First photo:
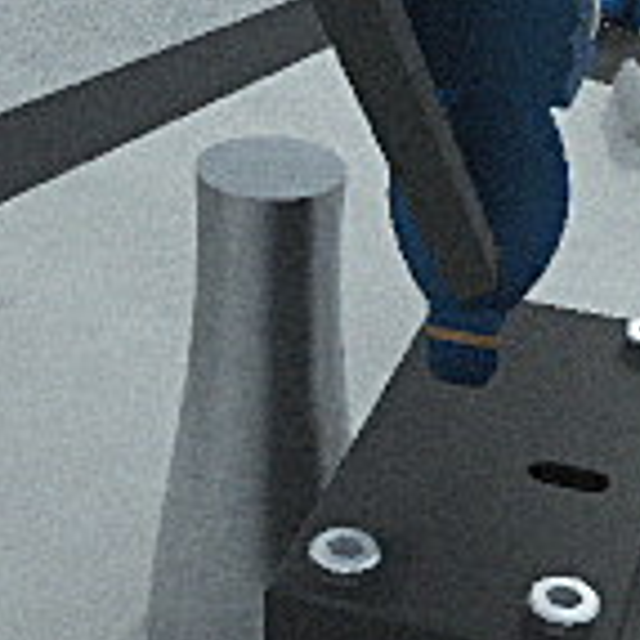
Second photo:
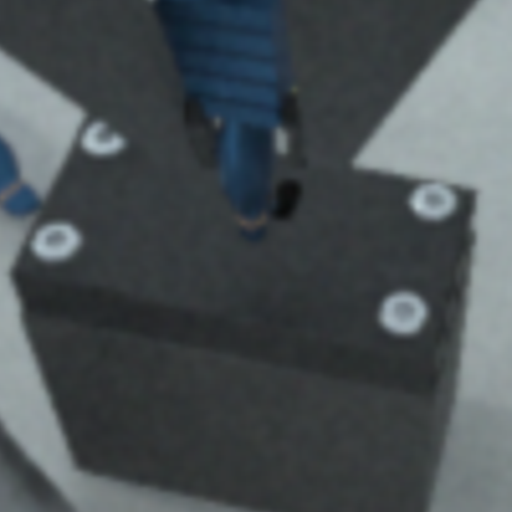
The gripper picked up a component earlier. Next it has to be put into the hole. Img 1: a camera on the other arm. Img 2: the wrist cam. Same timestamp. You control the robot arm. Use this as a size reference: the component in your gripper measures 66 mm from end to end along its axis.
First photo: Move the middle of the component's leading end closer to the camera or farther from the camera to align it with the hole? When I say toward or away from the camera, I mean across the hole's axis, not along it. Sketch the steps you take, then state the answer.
The first photo: leading end at [459, 379], hole at [569, 476]
The second photo: leading end at [257, 228], hole at [285, 199]
Let g be the gap along the axis, d the offset away from the first photo's camera, and s the offset to the right in the first photo
s ≈ -11.6 mm
In the first photo it looks 7.7 mm out along the axis: 0.83 g + 0.55 d + 0.02 s = 7.7
In the second photo it looks -4.0 mm across the axis (right is positive): -0.99 d + 0.17 s = -4.0
Solving: g = 8.2 mm, d = 2.0 mm
So: closer
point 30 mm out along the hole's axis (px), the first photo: [611, 191]
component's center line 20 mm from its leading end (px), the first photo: [478, 186]
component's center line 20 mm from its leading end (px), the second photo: [248, 130]
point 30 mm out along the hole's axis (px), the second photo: [275, 53]
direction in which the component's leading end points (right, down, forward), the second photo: [0.00, 0.59, 0.81]
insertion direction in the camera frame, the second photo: [0.00, 0.59, 0.81]
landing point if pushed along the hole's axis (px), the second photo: [261, 263]
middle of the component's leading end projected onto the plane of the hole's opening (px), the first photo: [451, 450]
